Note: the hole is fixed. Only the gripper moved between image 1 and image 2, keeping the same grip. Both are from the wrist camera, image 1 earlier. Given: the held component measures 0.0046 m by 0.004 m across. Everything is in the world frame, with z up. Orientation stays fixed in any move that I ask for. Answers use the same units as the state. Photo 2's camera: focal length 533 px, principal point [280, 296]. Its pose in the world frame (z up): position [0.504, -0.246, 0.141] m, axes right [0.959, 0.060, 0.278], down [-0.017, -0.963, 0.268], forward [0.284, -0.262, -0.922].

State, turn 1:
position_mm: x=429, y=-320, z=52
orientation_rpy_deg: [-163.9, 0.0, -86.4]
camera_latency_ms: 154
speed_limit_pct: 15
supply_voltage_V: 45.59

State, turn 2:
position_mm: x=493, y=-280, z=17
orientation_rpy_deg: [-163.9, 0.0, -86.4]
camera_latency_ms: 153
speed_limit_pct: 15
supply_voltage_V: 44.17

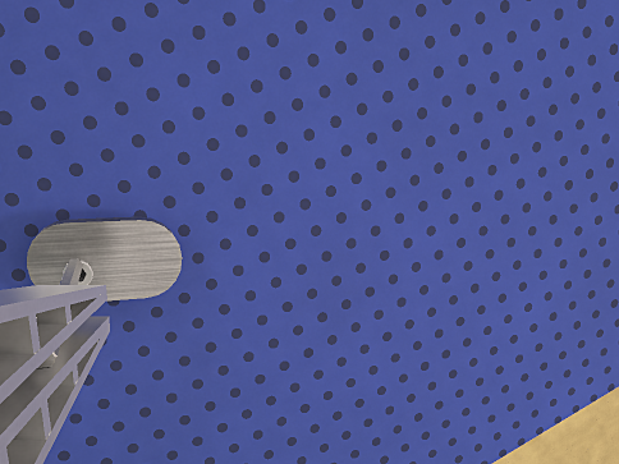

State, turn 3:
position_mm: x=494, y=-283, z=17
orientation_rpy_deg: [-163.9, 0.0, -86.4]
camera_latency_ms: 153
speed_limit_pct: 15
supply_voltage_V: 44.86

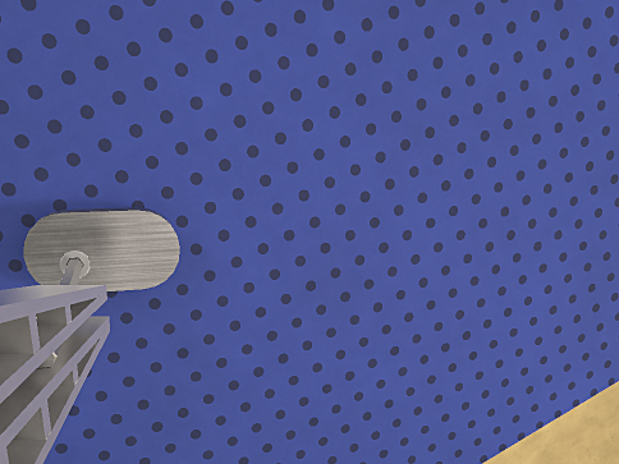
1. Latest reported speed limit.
15%
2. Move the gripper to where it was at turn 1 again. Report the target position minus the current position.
x=-65, y=-37, z=35
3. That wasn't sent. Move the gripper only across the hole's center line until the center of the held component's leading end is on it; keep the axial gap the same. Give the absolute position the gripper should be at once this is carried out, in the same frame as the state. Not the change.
x=494, y=-283, z=17
